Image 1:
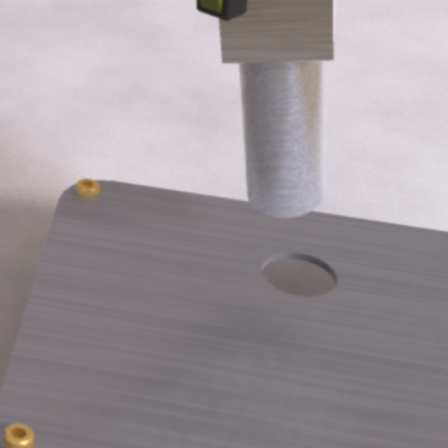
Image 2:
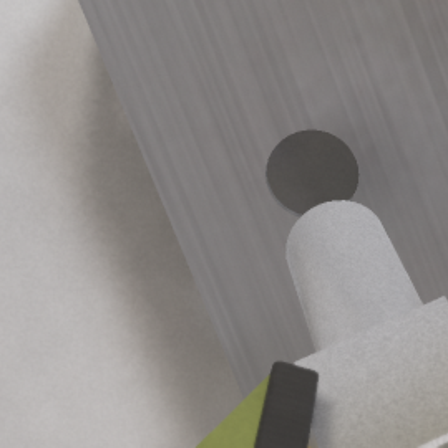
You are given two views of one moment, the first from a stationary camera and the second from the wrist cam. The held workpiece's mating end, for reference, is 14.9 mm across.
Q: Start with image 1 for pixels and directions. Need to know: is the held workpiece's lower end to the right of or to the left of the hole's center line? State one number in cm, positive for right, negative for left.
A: -0.57
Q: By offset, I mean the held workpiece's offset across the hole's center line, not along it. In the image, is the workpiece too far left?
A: Yes
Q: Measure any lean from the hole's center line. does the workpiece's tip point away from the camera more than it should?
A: yes
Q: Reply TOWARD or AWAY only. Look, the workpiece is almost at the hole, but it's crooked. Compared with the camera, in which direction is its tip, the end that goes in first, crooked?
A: AWAY
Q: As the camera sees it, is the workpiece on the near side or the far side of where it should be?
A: the near side
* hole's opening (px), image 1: [299, 274]
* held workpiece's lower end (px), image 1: [286, 198]
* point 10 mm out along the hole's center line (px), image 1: [308, 234]
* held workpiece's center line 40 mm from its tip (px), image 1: [279, 32]
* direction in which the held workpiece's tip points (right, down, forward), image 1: [0.20, 0.70, 0.68]
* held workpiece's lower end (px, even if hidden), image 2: [333, 241]
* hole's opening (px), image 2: [312, 174]
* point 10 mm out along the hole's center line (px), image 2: [306, 192]
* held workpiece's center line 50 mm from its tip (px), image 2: [415, 438]
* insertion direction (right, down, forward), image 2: [-0.01, -0.18, 0.98]
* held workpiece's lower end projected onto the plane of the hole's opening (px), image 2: [342, 201]
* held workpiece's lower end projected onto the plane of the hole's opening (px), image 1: [269, 277]
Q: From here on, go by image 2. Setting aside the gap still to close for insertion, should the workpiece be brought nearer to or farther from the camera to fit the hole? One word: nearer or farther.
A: nearer
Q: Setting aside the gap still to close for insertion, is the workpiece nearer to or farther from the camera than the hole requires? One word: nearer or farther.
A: farther
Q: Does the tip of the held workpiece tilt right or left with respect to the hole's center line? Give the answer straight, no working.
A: left
